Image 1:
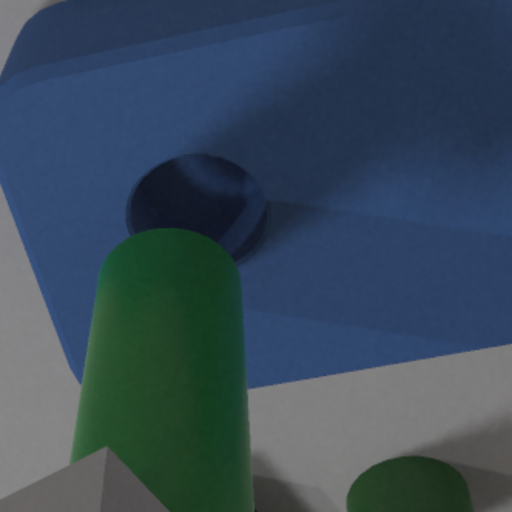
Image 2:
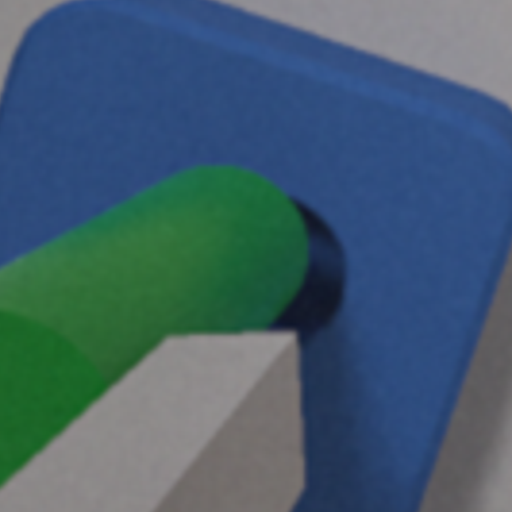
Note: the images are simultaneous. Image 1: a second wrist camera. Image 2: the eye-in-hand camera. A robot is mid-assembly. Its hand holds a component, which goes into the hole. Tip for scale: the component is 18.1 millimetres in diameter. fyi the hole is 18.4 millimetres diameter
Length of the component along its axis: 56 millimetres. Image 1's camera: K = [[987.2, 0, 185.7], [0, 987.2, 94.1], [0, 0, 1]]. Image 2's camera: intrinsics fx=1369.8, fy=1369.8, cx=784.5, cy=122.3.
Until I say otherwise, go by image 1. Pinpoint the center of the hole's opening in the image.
(198, 216)
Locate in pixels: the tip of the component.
(169, 288)
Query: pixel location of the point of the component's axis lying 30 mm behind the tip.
(160, 476)
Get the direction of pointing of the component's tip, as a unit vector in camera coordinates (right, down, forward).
[0.02, -0.44, 0.90]
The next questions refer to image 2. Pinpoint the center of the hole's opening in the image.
(259, 275)
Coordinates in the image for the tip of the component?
(219, 249)
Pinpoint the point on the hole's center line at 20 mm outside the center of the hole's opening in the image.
(208, 324)
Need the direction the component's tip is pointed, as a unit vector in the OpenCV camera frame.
[-0.12, -0.13, 0.98]
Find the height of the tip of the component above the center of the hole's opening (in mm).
9.9 mm
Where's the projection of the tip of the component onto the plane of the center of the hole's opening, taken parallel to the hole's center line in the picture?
(244, 229)
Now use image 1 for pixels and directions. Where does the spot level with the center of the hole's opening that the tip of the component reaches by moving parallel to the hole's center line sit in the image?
(171, 242)
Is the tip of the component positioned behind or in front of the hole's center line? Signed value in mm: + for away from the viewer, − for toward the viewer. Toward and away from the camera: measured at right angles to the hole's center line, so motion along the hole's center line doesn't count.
4.2
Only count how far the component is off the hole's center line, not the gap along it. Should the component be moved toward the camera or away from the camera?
toward the camera
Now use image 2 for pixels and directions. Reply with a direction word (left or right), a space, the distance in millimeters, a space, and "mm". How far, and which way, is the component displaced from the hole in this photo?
left 1.4 mm
